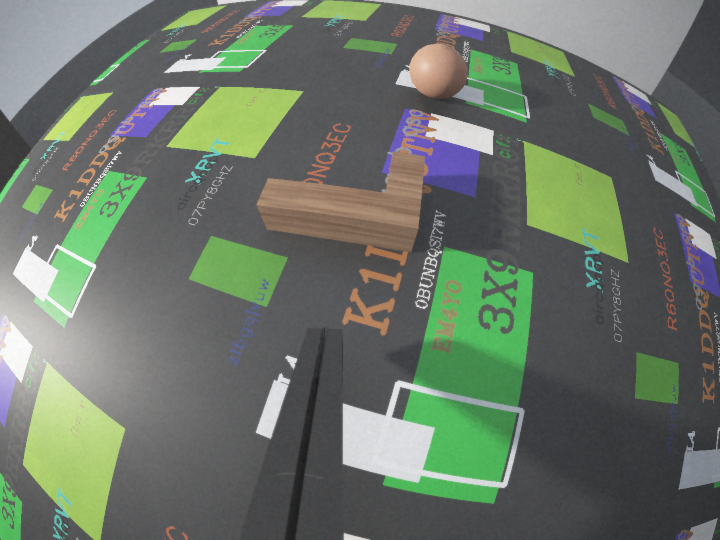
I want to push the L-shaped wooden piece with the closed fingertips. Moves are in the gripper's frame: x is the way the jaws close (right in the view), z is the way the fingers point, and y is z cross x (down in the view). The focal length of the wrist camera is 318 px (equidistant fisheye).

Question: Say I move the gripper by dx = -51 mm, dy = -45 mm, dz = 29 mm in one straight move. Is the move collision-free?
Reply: Yes.

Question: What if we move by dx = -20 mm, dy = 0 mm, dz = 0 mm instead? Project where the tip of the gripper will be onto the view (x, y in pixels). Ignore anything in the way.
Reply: (280, 335)
